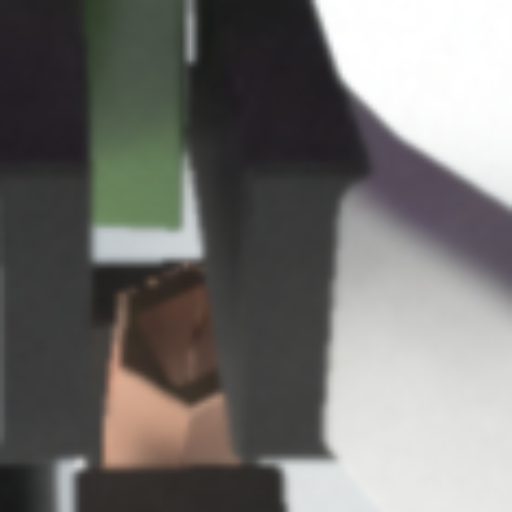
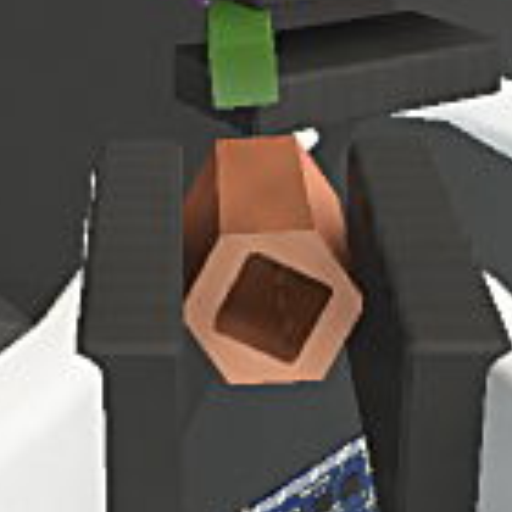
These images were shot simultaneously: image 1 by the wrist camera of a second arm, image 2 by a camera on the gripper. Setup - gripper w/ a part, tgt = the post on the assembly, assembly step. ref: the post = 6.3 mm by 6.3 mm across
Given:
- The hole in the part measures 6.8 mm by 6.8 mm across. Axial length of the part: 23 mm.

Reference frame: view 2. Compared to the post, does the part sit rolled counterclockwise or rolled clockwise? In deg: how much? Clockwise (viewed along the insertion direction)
clockwise, 32 degrees
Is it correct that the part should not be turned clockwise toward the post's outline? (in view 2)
Yes
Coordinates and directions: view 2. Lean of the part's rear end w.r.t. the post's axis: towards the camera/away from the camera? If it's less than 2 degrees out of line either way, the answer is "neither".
towards
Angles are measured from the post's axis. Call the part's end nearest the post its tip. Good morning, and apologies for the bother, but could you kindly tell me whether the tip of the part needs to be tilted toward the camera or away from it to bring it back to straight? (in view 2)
Toward
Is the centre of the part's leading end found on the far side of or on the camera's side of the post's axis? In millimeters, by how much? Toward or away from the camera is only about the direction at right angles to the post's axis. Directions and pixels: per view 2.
far side, 3.7 mm
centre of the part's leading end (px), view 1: [191, 334]
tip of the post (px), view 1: [140, 189]
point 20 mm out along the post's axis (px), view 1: [144, 318]
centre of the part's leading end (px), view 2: [259, 201]
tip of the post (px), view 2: [243, 75]
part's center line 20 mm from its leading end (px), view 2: [270, 290]
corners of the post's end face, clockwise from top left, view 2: [208, 47], [273, 40], [279, 102], [214, 108]
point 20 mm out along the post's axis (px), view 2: [253, 152]
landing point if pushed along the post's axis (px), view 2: [248, 111]
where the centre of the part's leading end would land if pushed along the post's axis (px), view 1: [193, 194]
